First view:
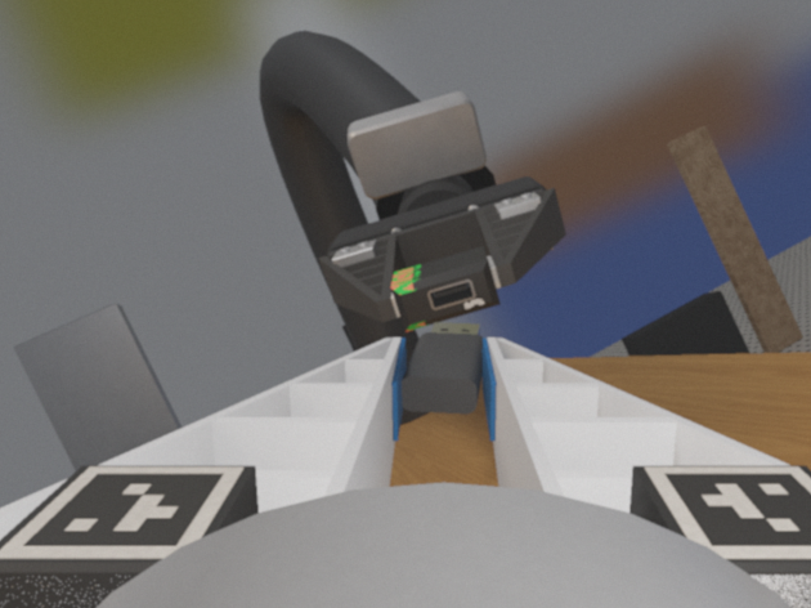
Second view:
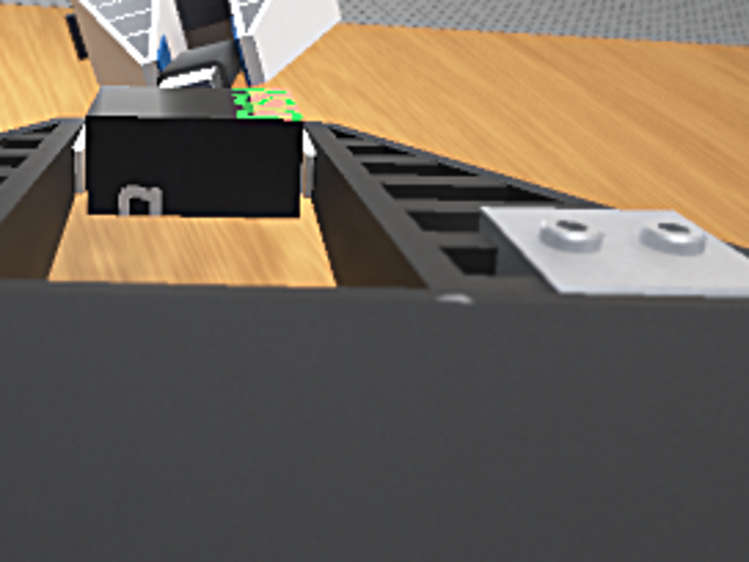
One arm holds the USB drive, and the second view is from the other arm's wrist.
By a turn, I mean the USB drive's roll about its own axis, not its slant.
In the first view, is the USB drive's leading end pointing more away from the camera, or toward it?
Away
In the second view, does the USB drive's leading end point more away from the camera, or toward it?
Toward
